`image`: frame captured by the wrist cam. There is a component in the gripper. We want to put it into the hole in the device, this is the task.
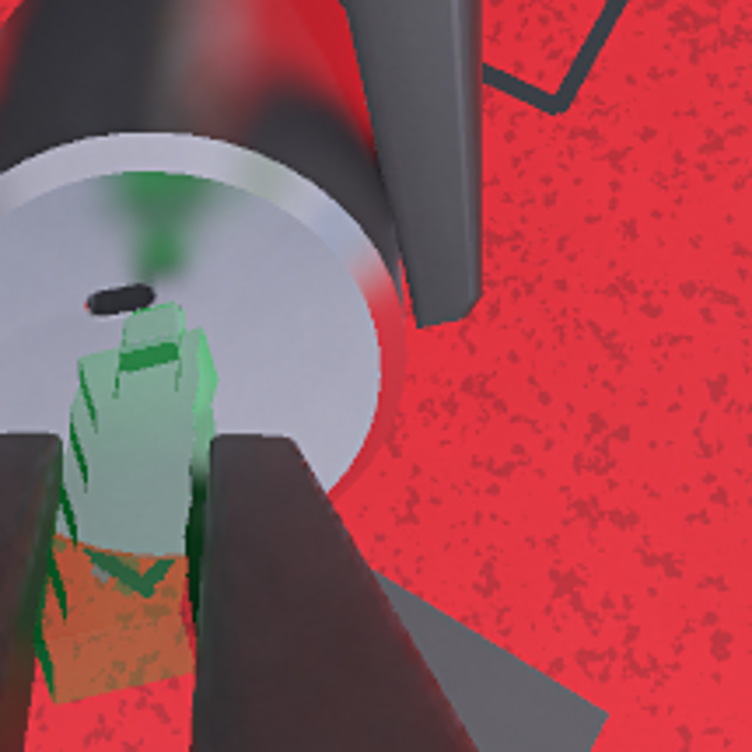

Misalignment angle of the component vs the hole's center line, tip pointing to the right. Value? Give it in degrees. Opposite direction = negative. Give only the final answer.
-0.1

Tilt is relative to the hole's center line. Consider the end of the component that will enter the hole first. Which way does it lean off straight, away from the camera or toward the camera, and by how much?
Away from the camera, 7.6°

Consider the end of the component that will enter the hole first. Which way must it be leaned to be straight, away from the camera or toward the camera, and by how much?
Toward the camera, 7.6°

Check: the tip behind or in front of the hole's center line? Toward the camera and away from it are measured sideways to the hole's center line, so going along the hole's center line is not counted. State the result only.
In front

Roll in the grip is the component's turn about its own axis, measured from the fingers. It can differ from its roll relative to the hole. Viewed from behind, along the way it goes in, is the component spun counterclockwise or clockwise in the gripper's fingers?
counterclockwise
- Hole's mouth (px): [120, 302]
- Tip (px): [154, 313]
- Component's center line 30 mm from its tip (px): [127, 554]
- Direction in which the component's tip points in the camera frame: [0.02, -0.23, 0.97]
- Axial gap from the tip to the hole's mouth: 2.3 mm
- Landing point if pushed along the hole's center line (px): [157, 295]
